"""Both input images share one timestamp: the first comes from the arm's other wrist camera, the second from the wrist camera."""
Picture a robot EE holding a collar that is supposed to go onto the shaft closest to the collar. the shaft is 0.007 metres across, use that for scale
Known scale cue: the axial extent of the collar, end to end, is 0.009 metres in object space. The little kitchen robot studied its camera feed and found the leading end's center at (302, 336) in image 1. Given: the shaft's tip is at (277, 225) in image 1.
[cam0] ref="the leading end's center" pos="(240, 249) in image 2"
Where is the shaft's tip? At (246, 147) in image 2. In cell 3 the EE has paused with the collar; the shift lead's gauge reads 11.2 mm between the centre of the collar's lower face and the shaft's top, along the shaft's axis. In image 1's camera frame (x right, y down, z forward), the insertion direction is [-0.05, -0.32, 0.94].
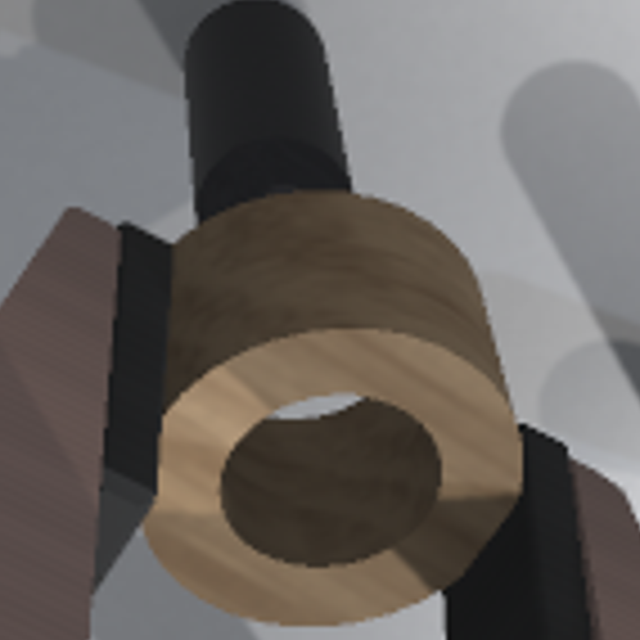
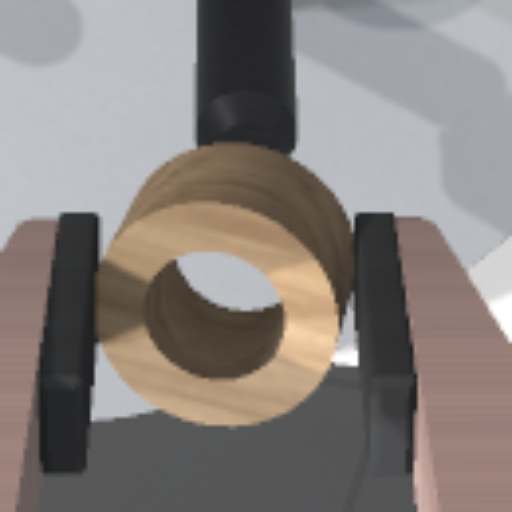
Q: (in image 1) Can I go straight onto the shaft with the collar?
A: No. Tilt the collar's back end 14.9° towards the camera, pivoting on its leading end. Then guide it straight on.
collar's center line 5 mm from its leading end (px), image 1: (318, 416)
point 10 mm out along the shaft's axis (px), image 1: (290, 319)
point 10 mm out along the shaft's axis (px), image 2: (247, 238)
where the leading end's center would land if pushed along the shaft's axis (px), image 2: (239, 147)
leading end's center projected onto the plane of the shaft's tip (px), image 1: (287, 230)
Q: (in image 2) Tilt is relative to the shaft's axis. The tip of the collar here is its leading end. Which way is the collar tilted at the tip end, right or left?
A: Right
